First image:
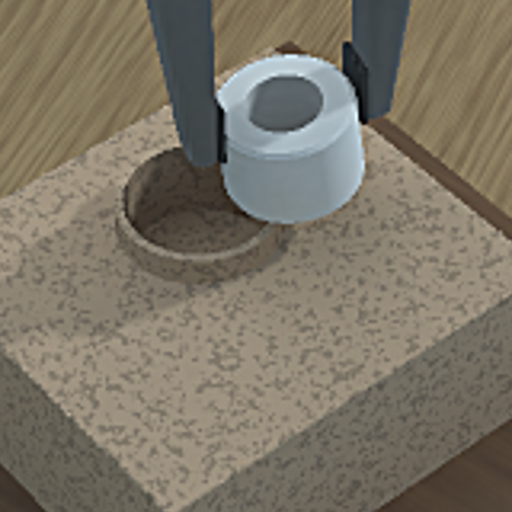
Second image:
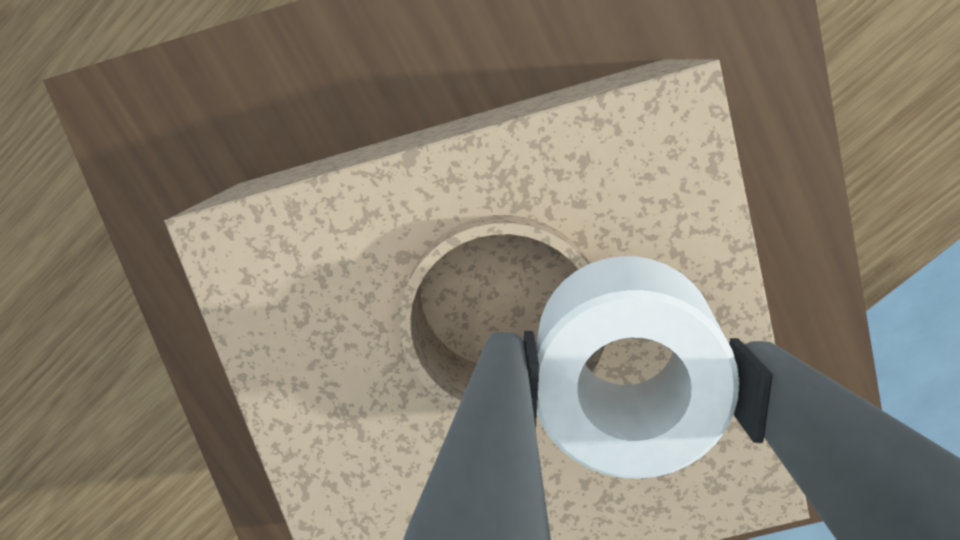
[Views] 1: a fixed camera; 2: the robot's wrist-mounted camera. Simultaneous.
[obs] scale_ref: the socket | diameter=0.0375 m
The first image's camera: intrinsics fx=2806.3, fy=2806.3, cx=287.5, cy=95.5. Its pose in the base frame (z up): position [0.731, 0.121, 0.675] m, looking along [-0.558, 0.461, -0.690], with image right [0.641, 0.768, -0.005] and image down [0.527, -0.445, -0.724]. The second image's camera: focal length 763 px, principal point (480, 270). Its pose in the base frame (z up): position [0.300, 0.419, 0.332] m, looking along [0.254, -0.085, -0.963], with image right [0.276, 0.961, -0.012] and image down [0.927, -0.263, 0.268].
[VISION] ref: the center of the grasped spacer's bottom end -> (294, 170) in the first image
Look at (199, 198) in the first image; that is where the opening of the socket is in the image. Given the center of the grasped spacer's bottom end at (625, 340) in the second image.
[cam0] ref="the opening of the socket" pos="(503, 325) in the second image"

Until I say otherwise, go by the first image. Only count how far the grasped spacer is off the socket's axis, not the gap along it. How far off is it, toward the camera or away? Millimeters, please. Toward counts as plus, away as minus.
-7 mm
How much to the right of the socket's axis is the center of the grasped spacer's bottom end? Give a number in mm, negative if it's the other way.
23
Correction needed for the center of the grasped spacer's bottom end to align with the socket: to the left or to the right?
Left
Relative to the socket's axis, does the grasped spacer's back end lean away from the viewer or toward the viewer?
Toward
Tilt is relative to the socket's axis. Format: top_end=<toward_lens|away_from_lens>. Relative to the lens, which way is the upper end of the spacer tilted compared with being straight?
top_end=toward_lens
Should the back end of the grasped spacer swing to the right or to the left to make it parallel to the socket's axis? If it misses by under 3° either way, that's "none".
Right
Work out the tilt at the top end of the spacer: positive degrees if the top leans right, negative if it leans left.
-6°
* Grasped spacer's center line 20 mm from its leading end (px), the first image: (285, 113)
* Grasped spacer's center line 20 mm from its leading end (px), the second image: (632, 381)
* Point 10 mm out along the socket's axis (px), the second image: (504, 343)
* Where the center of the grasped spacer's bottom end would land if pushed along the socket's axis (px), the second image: (623, 337)
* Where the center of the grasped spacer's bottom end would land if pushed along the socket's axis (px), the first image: (294, 175)
